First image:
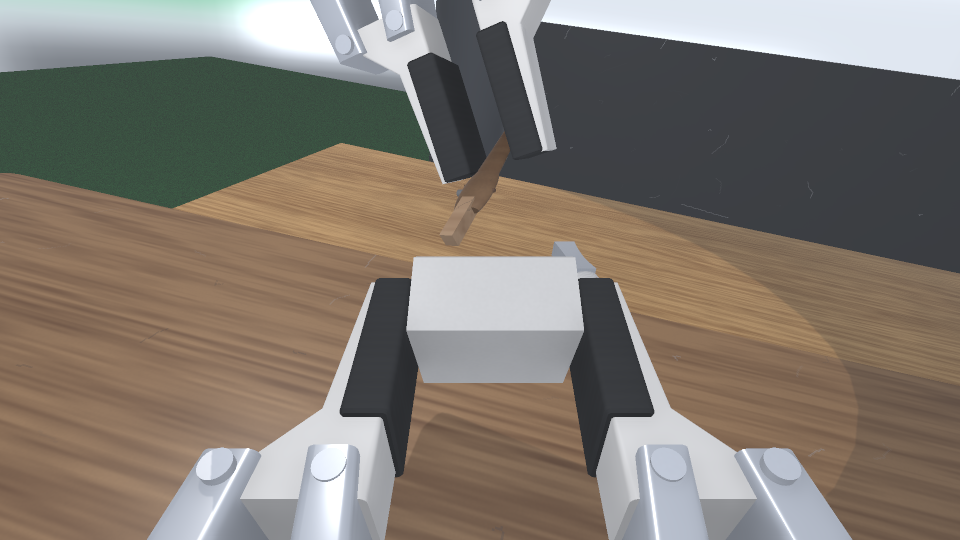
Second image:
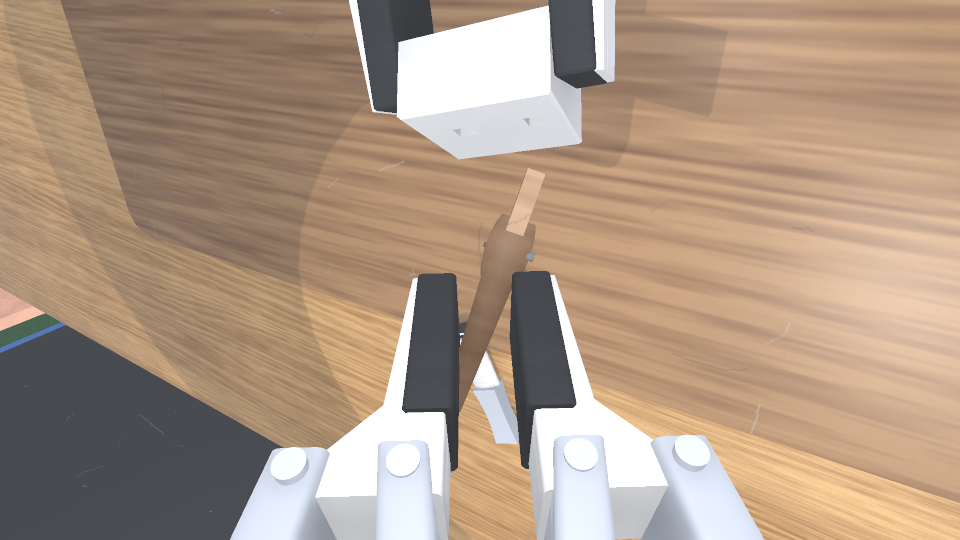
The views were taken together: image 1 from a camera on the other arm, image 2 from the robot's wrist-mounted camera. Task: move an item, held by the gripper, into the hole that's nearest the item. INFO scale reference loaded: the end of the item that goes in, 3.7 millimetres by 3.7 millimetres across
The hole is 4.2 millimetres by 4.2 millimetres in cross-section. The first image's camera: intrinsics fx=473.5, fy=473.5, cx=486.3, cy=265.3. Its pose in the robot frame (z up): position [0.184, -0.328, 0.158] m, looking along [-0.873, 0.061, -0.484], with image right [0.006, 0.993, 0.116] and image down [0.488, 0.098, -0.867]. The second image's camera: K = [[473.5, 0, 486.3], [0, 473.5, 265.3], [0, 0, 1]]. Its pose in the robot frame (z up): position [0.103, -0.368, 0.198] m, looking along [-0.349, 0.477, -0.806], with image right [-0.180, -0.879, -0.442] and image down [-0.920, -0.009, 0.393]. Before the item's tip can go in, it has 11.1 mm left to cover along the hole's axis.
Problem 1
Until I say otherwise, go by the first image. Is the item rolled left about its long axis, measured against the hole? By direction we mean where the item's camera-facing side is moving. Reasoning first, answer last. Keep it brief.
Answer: Across its tip, its midline runs from [442, 240] to [455, 240]
Matched to the hole, that would run from [441, 238] to [456, 242]
So it's rolled about 23° left
=> Yes
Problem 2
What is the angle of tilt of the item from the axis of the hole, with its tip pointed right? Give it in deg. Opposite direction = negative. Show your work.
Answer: Tip at [448, 240]
30 mm back along its center line: [495, 159]
If it were straight, that would be at [453, 149]
The difference has a component of 42.3 px right
At about 3.74 px/mm, that's 42.3 / 3.74 = 11.3 mm
Its rear end leans asin(11.3 / 30) = 22° that way, so its tip points left
=> -22
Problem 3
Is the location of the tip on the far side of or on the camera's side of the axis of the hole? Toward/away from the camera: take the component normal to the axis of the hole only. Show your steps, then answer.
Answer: The first image: tip at [448, 240], hole at [448, 283]
The second image: tip at [535, 171], hole at [536, 121]
Let g be the gap along the axis, d the offset away from the first image's camera, and s the offset to the right in the first image
s ≈ -0.3 mm
In the first image it looks 10.1 mm out along the axis: 0.86 g - 0.51 d = 10.1
In the second image it looks 9.9 mm out along the axis: 0.93 g + 0.35 d + 0.14 s = 9.9
Solving: g = 11.1 mm, d = -1.1 mm
=> Camera's side
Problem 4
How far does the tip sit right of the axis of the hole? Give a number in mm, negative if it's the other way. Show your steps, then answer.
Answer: Tip at [448, 240], hole at [448, 283]
Gap along the axis ≈ 11.1 mm
Pushed straight in, it lands at [446, 281]
Its miss has a component of 1.4 px left
Scale that way ≈ 4.53 px/mm
Offset = 1.4 / 4.53 = 0.3 mm
=> -0.3
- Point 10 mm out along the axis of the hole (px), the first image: [449, 247]
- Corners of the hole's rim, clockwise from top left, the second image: [523, 118], [543, 115], [548, 123], [529, 126]
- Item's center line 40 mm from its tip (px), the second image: [471, 352]
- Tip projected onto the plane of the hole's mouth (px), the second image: [535, 119]
